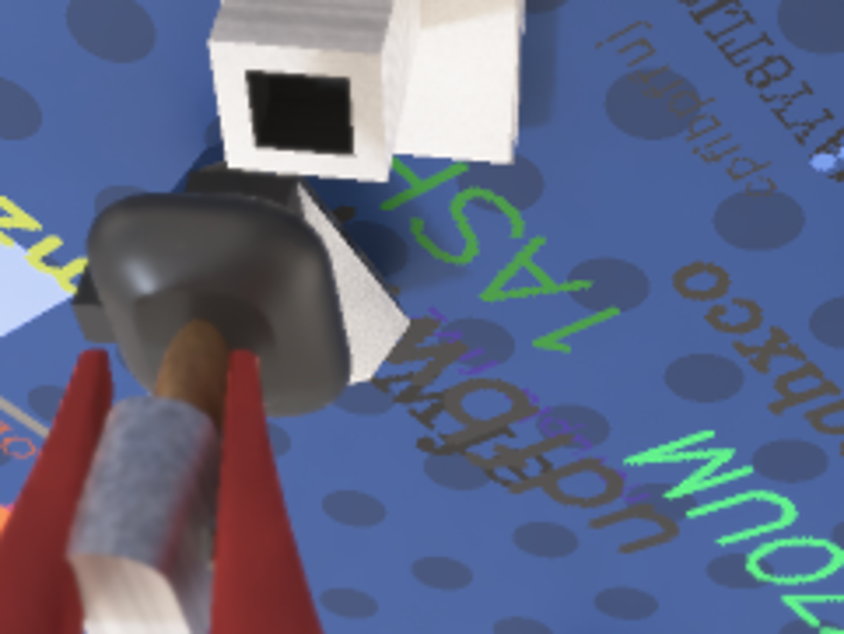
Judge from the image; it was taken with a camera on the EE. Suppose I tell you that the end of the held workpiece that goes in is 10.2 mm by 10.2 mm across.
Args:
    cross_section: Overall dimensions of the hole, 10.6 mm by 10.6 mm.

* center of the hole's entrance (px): (300, 114)
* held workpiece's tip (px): (253, 209)
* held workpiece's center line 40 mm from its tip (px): (146, 563)
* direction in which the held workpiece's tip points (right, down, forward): [0.17, -0.78, 0.61]
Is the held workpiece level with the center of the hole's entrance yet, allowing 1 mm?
no
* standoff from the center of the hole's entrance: 14.1 mm
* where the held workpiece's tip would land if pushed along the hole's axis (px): (283, 109)
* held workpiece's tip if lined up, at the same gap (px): (272, 214)
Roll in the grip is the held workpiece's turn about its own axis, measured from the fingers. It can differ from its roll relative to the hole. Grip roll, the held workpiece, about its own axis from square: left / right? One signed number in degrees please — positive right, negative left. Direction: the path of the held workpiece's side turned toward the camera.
-9
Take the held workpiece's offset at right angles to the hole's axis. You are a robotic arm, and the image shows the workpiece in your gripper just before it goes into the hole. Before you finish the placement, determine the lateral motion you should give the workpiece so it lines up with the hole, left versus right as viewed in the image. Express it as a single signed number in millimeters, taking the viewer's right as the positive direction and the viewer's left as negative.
+1.8 mm
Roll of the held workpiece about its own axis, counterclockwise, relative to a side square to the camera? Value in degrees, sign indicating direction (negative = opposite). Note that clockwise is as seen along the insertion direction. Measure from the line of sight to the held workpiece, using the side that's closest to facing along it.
22
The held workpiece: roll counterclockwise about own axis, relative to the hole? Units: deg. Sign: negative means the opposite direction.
5
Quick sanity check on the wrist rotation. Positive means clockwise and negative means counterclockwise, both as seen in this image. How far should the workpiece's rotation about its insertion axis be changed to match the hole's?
5°
